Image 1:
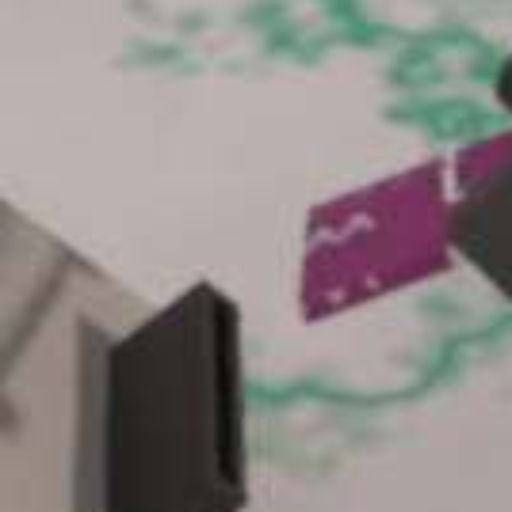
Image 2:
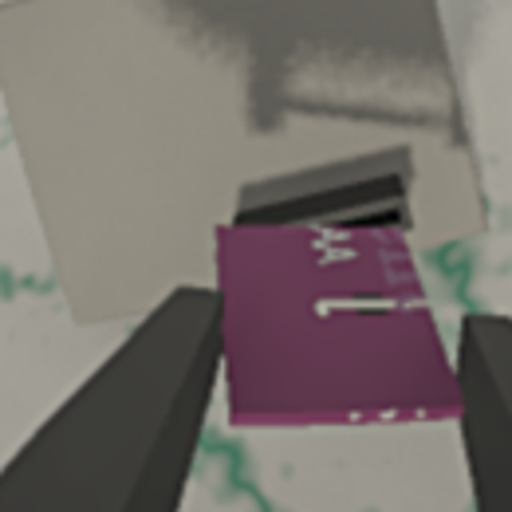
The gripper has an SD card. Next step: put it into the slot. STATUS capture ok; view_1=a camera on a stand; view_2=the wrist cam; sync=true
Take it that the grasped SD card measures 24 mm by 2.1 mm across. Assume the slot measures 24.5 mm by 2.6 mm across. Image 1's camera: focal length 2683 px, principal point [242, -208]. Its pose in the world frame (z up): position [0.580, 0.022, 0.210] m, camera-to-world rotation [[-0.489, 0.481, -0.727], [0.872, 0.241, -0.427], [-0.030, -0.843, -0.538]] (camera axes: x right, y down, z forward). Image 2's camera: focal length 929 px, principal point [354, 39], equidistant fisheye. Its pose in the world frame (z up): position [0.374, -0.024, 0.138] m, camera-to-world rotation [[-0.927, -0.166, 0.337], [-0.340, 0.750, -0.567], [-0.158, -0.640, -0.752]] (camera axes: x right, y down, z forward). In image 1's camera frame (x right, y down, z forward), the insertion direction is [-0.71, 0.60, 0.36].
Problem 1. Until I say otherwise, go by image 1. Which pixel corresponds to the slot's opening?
[223, 387]
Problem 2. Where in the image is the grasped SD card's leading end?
[306, 264]
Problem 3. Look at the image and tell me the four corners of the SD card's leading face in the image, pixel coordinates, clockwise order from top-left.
[306, 208], [315, 226], [305, 326], [296, 306]
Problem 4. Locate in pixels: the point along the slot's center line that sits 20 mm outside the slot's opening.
[373, 277]
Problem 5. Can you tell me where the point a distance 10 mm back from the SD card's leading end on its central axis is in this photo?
[403, 226]
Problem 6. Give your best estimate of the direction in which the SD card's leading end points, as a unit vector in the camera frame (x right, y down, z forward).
[-0.91, 0.39, 0.14]
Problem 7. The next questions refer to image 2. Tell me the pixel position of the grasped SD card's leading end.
[308, 232]
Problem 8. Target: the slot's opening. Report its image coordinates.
[319, 234]
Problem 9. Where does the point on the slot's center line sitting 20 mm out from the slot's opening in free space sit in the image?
[318, 282]
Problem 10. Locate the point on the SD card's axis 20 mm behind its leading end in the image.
[332, 339]
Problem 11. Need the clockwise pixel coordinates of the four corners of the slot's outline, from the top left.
[236, 245], [399, 206], [403, 222], [241, 261]
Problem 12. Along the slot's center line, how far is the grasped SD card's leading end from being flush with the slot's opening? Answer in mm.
16.6 mm
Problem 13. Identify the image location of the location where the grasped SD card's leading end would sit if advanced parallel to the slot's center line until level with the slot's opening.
[310, 198]
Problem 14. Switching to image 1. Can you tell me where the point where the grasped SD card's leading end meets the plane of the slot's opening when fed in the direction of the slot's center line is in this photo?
[182, 357]
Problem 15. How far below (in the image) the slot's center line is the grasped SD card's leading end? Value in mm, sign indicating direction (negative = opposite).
-4.7
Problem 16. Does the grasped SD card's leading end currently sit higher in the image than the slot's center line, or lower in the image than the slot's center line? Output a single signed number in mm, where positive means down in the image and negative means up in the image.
-4.7
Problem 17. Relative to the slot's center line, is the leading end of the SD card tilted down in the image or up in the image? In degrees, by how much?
15 degrees up
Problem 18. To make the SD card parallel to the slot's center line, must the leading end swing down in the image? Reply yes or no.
yes
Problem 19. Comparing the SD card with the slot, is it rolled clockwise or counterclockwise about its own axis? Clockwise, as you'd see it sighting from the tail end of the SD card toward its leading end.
clockwise
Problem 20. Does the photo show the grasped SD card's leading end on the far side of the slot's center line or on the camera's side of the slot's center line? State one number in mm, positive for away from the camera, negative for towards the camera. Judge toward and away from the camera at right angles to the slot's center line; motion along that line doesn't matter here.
-3.1
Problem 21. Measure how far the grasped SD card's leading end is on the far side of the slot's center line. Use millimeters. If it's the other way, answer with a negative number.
-3.1
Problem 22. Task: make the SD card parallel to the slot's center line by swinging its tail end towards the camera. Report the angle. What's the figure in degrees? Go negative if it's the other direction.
+15
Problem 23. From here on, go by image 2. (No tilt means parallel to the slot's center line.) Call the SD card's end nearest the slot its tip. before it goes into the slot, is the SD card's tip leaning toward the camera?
yes
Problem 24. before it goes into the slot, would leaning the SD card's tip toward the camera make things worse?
yes
